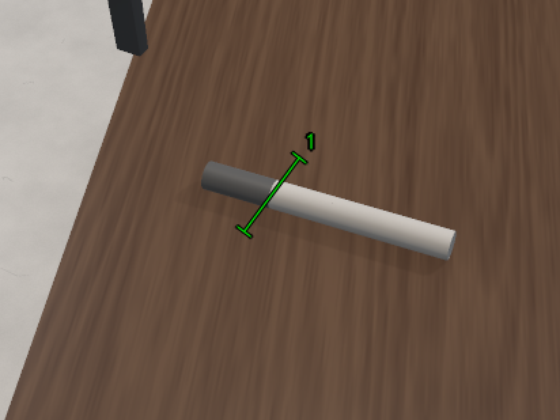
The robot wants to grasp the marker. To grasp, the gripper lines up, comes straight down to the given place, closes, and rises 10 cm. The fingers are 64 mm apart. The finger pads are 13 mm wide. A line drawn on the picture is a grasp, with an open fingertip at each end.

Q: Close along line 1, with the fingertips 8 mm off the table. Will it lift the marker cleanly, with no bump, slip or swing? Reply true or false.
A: true
